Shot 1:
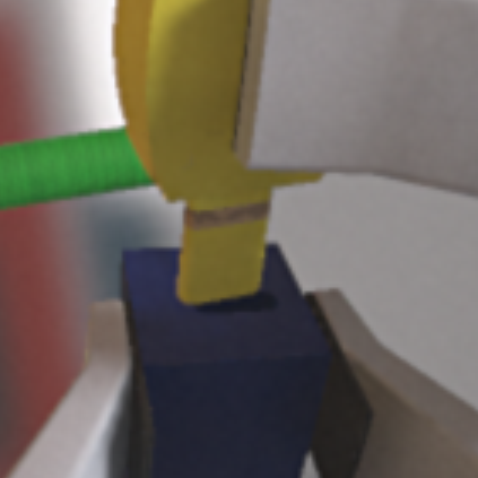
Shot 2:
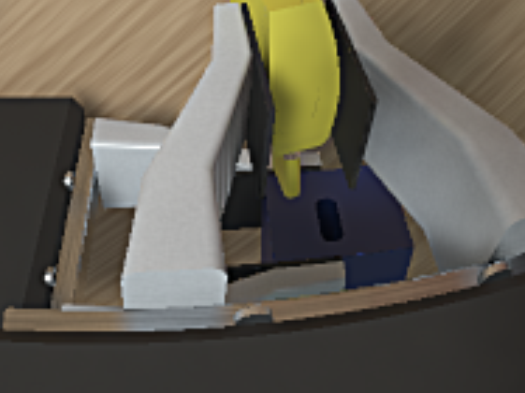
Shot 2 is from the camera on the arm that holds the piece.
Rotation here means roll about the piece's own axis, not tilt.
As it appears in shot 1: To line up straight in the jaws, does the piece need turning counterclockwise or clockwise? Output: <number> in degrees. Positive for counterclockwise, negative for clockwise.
-7
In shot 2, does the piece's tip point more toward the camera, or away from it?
away
